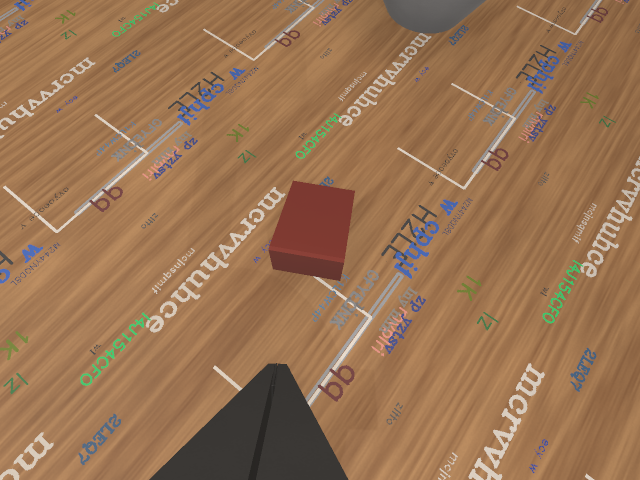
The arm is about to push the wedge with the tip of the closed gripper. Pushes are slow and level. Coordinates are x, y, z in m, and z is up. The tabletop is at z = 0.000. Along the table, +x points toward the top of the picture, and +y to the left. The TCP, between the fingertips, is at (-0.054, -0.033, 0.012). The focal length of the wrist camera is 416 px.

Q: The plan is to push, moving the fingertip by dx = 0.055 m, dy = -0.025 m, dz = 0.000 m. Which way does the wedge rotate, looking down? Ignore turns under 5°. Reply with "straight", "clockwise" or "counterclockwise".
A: counterclockwise
